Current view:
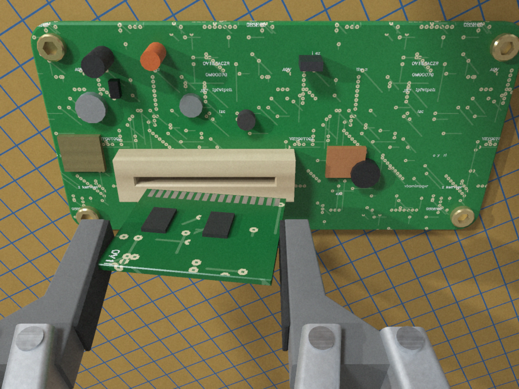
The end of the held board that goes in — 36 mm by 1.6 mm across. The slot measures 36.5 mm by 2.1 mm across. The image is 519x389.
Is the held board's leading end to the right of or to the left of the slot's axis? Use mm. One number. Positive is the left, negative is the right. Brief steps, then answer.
Leading end at x=215, y=195, slot at x=205, y=181
Gap along the axis ≈ 4.8 mm
Pushed straight in, it lands at x=217, y=186
Its miss has a component of 12.3 px to the right
Scale that way ≈ 3.83 px/mm
Offset = 12.3 / 3.83 = 3.2 mm
So: -3.2

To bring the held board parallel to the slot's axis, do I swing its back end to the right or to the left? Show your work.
Leading end at x=215, y=195
30 mm back along its center line: x=183, y=271
If it were straight, that would be at x=204, y=271
The difference has a component of 20.1 px to the left
At about 4.97 px/mm, that's 20.1 / 4.97 = 4.0 mm
Its back end leans asin(4.0 / 30) = 8° that way, so its leading end points to the right
So: Right

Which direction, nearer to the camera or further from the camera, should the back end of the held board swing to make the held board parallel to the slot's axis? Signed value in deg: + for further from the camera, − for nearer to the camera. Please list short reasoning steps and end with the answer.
If it were straight, the held board would be seen about 31° from end-on
It's seen about 33° from end-on
Its back end leans 33 - 31 = 2° further from the camera, so its leading end points nearer to the camera
So: -2

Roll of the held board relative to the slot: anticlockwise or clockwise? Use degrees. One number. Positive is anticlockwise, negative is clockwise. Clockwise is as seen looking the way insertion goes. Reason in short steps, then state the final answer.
Across its leading end, its midline runs from x=147, y=191 to x=286, y=200
Matched to the slot, that would run from x=147, y=191 to x=286, y=200
So it's rolled about 0°
So: 0

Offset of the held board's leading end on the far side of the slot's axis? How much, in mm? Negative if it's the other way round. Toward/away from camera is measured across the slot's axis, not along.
0.8

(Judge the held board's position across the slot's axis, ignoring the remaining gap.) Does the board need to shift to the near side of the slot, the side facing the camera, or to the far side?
near

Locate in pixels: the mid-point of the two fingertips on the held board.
x=196, y=233

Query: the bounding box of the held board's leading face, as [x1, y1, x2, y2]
[147, 188, 286, 203]

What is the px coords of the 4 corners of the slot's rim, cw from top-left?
x=135, y=178, x=275, y=178, x=275, y=185, x=136, y=185

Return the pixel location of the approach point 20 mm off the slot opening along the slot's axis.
x=197, y=224

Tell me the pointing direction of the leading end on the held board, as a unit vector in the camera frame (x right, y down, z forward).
[0.14, -0.51, 0.85]

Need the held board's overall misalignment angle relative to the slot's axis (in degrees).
8 degrees
